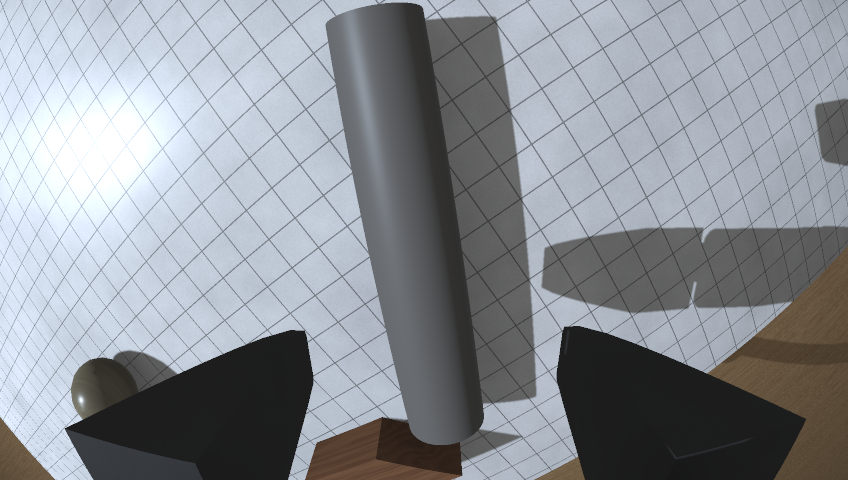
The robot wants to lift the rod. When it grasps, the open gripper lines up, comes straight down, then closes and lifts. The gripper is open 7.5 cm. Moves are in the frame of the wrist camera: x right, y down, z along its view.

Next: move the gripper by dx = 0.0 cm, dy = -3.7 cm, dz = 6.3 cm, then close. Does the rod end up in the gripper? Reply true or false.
true

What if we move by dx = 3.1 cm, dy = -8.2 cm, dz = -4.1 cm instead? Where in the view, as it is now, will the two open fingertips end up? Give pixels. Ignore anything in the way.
(409, 17) and (717, 44)

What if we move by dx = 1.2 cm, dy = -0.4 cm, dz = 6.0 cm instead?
(373, 311) and (544, 307)

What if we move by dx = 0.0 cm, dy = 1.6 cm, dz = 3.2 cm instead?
(333, 374) and (531, 371)

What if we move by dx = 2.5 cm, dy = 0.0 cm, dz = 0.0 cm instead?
(393, 358) and (633, 347)

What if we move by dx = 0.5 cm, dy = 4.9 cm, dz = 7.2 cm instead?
(363, 413) and (518, 410)

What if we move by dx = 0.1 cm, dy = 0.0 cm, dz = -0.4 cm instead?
(311, 359) and (567, 355)

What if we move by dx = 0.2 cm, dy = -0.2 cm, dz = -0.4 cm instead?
(312, 353) and (570, 348)

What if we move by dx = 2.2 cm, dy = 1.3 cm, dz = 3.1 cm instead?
(389, 367) and (585, 360)
